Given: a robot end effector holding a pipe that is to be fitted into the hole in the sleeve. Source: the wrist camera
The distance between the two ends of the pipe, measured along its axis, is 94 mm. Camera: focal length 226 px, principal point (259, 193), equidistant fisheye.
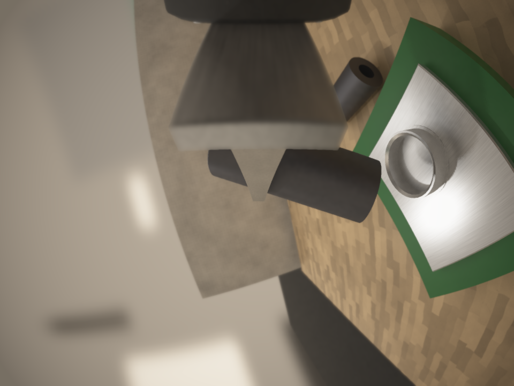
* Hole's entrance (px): (407, 165)
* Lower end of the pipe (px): (368, 191)
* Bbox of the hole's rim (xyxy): [386, 135, 431, 195]
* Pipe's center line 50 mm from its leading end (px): (288, 165)
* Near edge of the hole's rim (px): (429, 157)
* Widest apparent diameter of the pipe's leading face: 65 px
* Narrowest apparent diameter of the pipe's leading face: 17 px
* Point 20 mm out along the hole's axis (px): (387, 172)
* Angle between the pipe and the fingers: 92°
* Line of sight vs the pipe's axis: 75°
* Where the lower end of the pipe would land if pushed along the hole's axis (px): (402, 178)
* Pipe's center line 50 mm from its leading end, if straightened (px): (292, 217)
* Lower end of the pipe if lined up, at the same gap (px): (372, 177)

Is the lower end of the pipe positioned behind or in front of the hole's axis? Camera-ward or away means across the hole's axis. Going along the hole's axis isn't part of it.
Behind

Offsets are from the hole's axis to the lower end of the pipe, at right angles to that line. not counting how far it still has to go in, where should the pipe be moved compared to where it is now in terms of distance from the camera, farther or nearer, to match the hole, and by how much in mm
nearer, 8 mm

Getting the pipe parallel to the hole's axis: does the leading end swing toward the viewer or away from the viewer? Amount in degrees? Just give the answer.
Away, 20°

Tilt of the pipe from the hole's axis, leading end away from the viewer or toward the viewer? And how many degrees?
Toward, 20°

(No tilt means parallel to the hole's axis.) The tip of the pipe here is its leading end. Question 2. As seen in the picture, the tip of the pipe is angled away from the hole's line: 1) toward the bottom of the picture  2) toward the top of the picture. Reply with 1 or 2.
1

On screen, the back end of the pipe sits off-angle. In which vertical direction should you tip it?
Down
